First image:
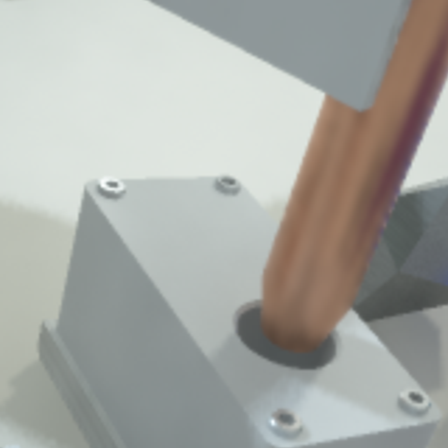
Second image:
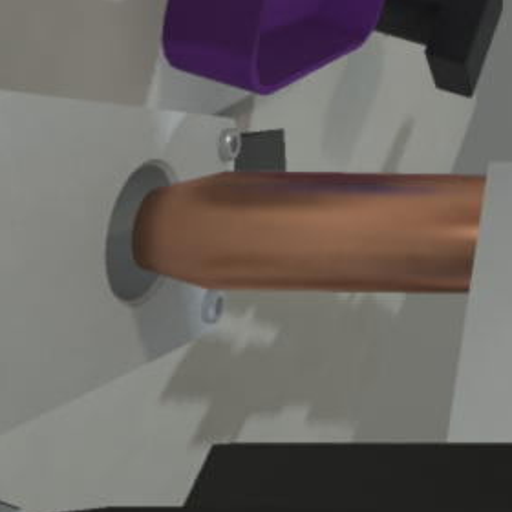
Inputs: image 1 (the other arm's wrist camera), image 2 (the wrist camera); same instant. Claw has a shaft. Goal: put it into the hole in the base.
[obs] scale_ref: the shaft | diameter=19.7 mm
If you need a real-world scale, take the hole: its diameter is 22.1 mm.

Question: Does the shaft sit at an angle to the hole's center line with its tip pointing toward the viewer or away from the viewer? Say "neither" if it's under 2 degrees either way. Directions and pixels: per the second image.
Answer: toward
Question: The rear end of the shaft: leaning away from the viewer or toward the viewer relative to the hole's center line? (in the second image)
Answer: away
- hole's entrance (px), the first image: (288, 333)
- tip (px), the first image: (291, 331)
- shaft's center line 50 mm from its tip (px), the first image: (370, 126)
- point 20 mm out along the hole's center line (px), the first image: (315, 254)
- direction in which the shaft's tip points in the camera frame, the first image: [-0.29, 0.74, 0.60]
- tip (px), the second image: (151, 228)
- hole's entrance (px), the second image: (147, 231)
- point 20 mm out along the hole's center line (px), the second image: (264, 232)
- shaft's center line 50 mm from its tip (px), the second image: (445, 232)
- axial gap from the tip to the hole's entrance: 0.0005 m
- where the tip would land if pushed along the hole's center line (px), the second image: (149, 228)
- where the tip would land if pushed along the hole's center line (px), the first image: (290, 333)
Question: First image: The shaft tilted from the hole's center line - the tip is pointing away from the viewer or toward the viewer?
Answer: away
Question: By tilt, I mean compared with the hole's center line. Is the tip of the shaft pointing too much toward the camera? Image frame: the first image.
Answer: No
